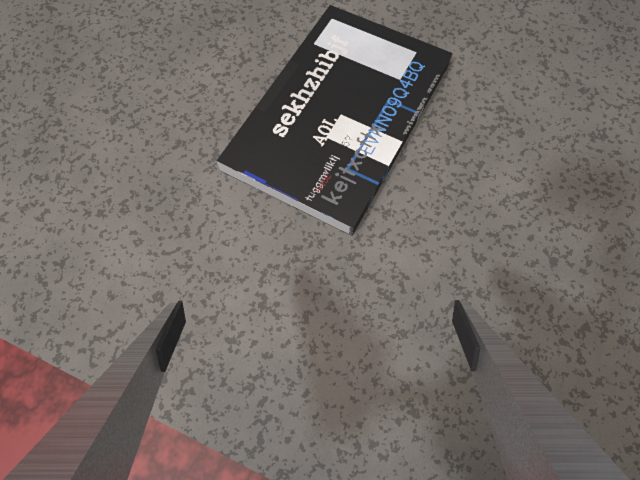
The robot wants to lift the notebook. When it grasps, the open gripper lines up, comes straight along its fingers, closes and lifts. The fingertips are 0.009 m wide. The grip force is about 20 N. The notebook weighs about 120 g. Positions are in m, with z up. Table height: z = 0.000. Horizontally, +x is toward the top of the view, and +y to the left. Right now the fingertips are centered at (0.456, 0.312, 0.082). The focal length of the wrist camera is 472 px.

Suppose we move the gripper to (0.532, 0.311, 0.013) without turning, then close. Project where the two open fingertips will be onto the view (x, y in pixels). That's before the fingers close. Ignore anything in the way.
(234, 203) and (407, 202)

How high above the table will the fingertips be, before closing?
0.013 m

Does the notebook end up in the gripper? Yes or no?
No
